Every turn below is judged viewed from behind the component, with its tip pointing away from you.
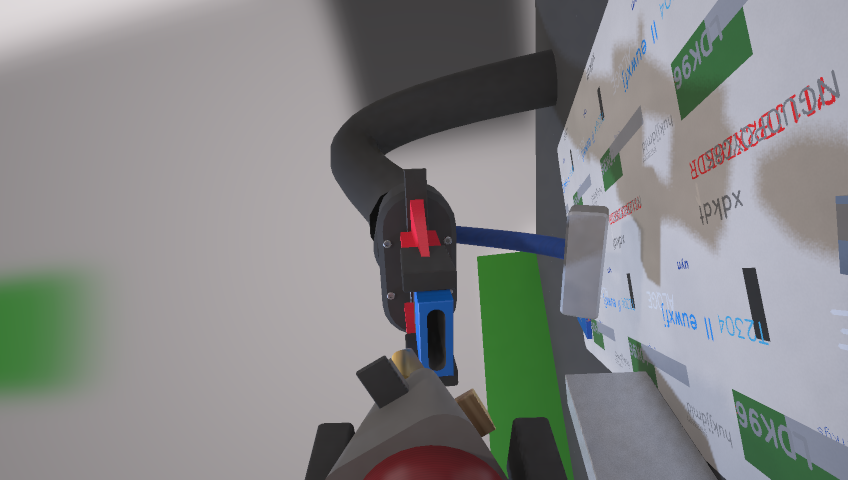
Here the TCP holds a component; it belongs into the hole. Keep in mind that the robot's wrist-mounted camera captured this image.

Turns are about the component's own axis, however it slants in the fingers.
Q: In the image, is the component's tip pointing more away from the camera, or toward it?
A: Away

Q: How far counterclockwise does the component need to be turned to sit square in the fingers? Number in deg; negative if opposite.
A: -28
